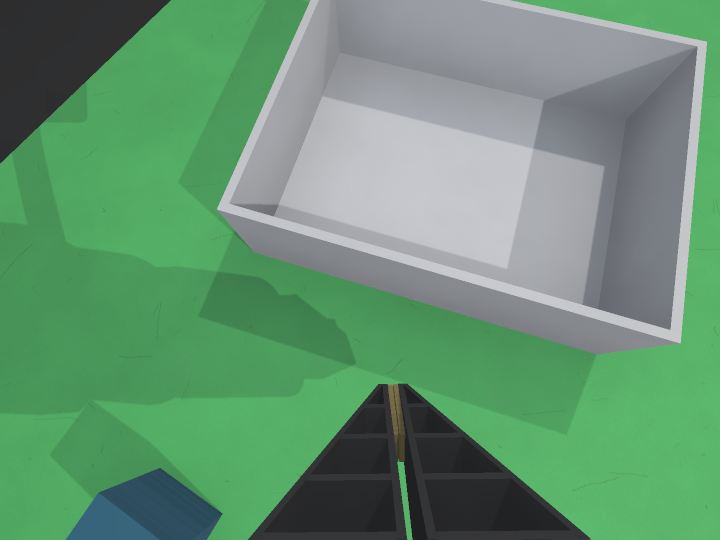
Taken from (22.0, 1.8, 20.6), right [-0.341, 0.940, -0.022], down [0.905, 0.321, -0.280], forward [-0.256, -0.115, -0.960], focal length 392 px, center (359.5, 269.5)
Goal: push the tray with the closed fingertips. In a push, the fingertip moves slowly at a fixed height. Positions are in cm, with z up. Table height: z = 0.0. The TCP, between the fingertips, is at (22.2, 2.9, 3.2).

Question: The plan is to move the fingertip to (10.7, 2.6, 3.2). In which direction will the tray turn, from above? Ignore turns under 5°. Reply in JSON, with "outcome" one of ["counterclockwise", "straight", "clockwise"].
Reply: {"outcome": "straight"}

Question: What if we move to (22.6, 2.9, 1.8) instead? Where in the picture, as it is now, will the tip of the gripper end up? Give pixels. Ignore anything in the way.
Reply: (388, 404)

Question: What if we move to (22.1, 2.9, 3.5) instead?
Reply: (394, 393)

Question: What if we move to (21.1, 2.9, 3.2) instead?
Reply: (400, 372)

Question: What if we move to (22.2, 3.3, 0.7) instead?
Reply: (397, 397)
